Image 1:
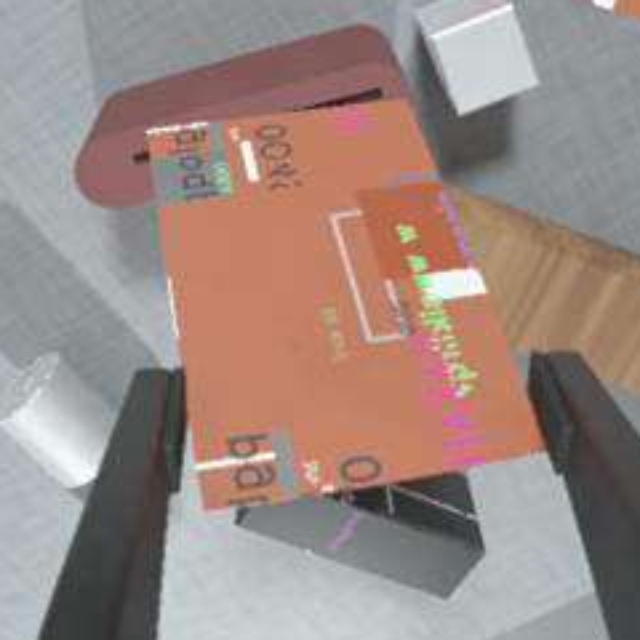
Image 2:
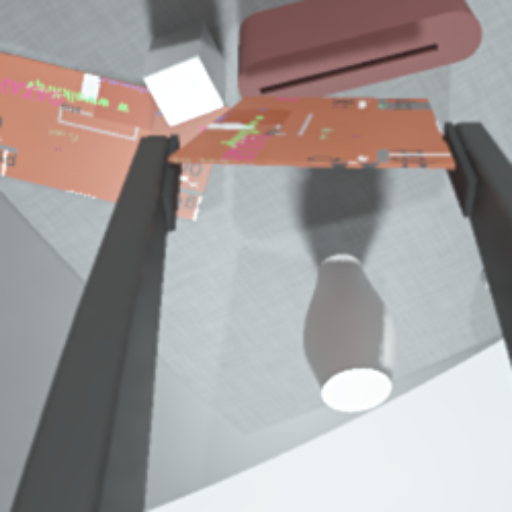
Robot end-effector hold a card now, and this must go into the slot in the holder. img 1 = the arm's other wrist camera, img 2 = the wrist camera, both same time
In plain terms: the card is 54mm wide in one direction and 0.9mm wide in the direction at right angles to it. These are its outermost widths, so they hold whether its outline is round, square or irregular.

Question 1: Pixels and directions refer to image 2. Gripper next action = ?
Swing the card's back end 4° right and 23° to the far side, pivoting on its tip. Roll it 14° counterclockwise, as seen from its back end. Move the card 5.9 mm right and 4.0 mm to the near side. Then push it straight in.

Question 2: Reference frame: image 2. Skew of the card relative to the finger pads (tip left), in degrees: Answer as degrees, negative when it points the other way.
-9
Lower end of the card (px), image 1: (278, 114)
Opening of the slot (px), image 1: (256, 126)
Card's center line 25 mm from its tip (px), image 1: (302, 199)
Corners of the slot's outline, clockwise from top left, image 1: (132, 155), (380, 87), (383, 98), (135, 165)
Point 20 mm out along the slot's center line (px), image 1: (255, 159)
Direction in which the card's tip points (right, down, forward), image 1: [-0.18, -0.74, 0.65]
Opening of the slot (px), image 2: (349, 69)
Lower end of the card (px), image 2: (335, 98)
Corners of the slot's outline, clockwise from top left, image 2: (258, 88), (437, 42), (438, 50), (261, 95)
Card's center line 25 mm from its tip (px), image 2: (330, 112)
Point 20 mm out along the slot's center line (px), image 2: (357, 102)
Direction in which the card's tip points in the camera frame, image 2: [0.17, -0.09, 0.98]
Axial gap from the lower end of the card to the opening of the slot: 8.4 mm
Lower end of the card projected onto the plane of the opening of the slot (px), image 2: (332, 84)
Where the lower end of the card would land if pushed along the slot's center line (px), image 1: (278, 102)

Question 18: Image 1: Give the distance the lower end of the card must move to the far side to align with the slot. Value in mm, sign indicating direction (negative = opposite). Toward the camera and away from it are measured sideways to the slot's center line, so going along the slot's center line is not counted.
5.4

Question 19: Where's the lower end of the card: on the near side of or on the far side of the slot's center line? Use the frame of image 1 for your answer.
Near side

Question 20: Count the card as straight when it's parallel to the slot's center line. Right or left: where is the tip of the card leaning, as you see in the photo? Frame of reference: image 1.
left
